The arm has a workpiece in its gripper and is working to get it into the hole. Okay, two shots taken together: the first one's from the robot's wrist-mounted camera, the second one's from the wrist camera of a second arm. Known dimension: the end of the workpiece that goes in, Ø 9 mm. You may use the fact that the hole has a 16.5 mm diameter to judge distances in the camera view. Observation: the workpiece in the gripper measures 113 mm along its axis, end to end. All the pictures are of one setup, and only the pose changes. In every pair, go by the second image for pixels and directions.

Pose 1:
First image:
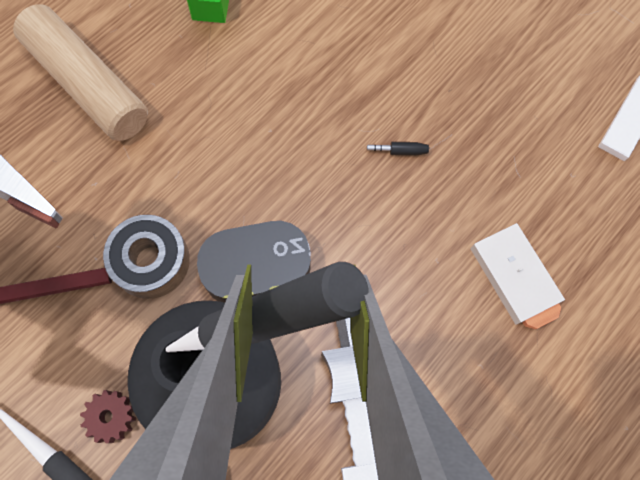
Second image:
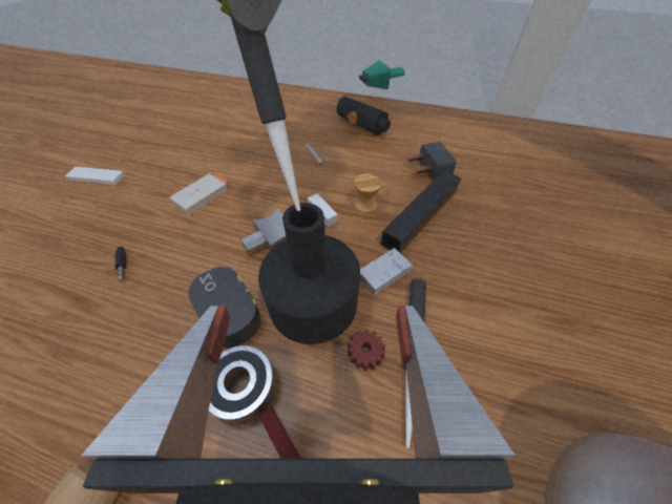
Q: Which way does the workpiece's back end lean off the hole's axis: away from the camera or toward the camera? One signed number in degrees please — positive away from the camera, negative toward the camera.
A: 30

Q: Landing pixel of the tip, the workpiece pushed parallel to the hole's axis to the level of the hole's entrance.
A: (300, 222)

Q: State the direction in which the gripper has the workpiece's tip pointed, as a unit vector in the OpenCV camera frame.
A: [0.21, 0.90, 0.37]

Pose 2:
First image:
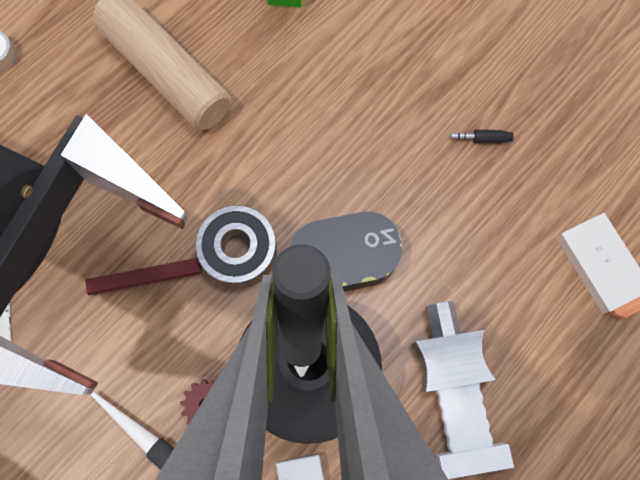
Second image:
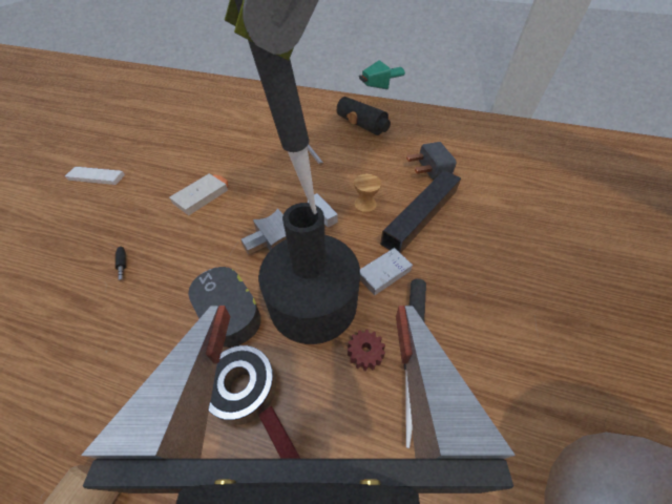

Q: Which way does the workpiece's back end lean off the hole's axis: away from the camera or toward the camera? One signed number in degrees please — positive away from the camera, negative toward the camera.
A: -2

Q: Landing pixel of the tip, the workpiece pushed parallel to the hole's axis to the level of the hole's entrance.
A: (315, 216)

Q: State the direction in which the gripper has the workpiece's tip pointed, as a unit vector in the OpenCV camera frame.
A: [0.13, 0.59, 0.80]

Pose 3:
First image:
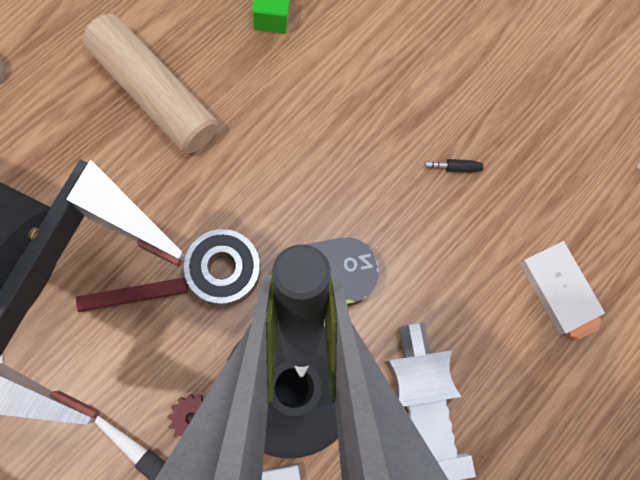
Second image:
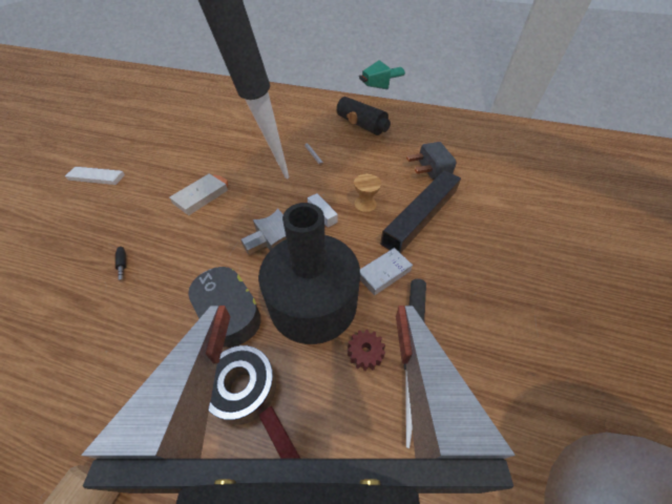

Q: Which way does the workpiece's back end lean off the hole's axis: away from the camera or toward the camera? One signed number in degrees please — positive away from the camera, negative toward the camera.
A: -5

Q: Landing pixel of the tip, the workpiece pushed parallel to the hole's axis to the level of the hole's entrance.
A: (293, 217)

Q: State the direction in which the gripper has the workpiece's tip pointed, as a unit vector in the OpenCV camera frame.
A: [0.13, 0.53, 0.84]

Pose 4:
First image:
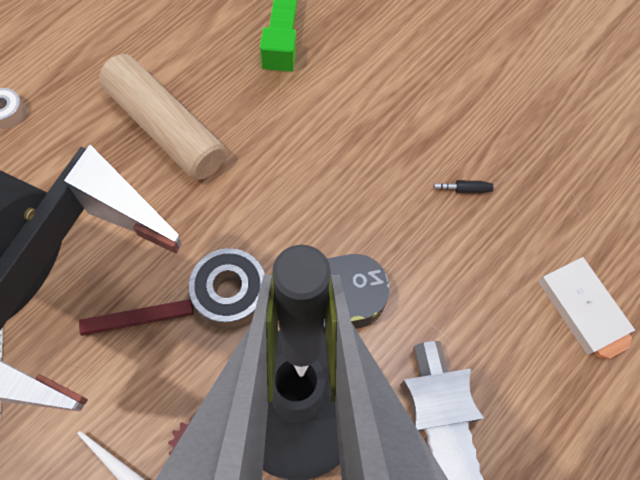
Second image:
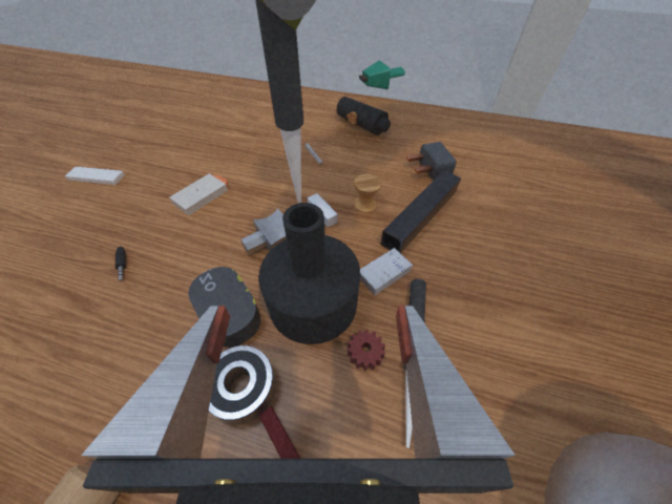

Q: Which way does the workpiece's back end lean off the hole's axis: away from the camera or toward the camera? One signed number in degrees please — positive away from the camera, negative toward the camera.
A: 0

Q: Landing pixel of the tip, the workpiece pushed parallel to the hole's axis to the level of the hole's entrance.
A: (301, 214)

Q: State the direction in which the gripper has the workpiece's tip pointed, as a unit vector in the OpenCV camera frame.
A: [0.00, 0.64, 0.77]

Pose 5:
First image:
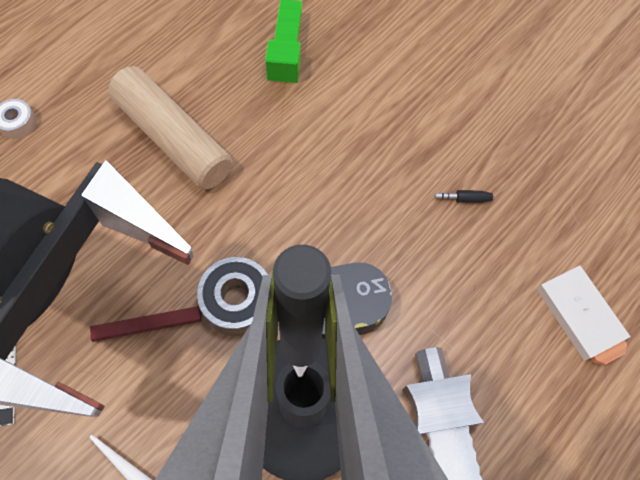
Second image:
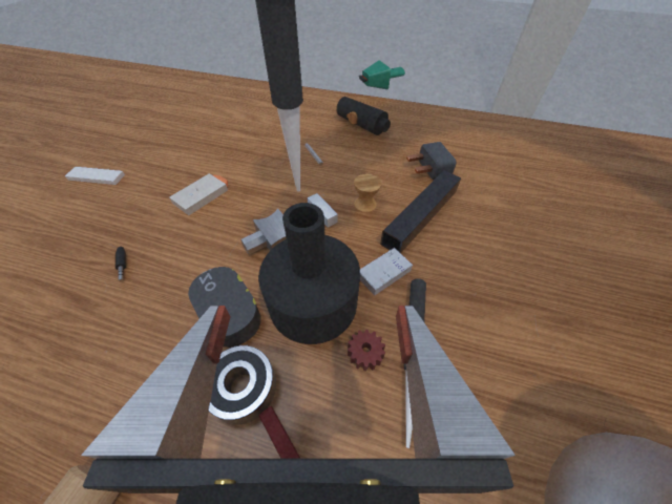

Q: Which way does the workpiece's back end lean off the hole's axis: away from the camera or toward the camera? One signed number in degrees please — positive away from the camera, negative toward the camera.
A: 0

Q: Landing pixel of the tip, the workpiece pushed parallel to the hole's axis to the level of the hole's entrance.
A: (302, 219)

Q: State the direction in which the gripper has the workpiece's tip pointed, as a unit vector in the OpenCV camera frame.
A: [0.00, 0.64, 0.77]

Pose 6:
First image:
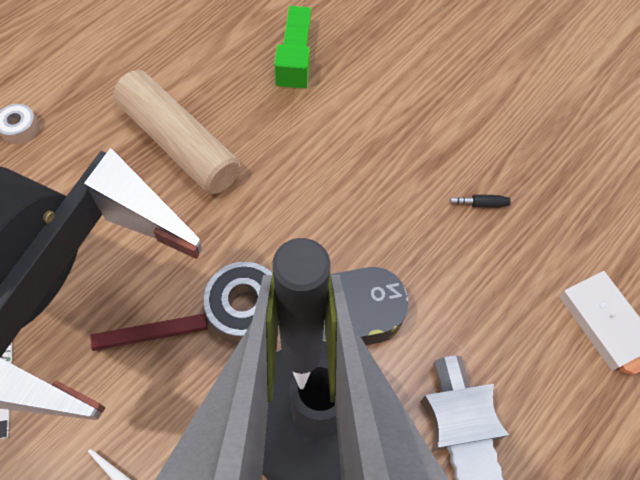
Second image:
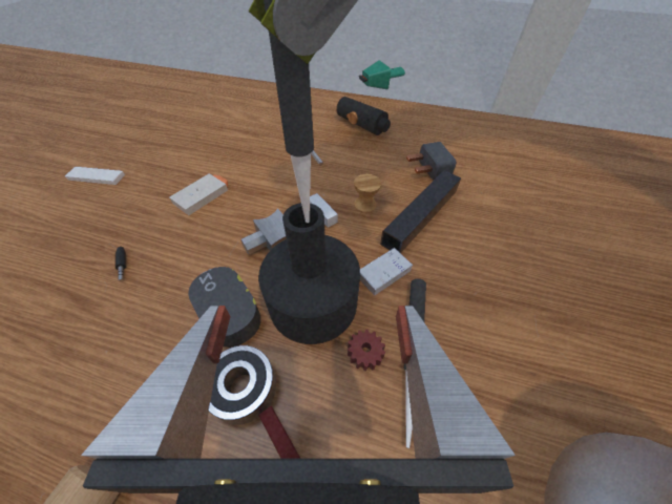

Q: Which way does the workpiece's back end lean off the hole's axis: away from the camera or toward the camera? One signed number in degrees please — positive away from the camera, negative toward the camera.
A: 0

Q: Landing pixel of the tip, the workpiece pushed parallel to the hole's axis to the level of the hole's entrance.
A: (307, 225)

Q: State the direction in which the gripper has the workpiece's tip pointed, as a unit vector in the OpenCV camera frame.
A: [0.00, 0.64, 0.77]
